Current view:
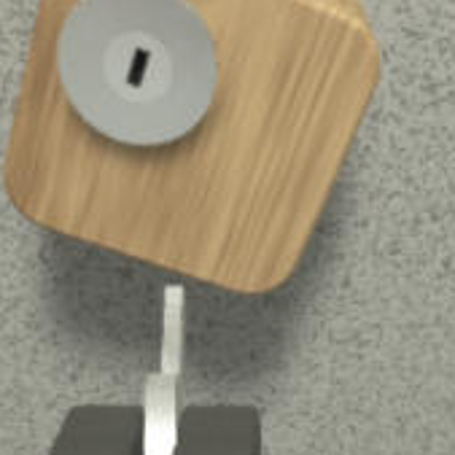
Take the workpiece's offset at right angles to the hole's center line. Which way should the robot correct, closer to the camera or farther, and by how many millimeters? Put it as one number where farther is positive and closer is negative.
-20.6 mm

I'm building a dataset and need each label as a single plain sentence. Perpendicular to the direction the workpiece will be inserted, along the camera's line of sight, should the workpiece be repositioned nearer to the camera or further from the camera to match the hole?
It should be repositioned nearer to the camera.

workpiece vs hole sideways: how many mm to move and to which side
14.6 mm, left

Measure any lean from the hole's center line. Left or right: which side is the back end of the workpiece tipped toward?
Right

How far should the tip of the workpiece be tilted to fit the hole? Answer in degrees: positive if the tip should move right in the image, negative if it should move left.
+3°

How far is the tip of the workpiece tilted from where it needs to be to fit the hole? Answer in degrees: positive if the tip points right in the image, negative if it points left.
-3°

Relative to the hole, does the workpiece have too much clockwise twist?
No.

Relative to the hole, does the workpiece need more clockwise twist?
Yes.

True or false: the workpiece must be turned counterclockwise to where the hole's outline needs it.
False
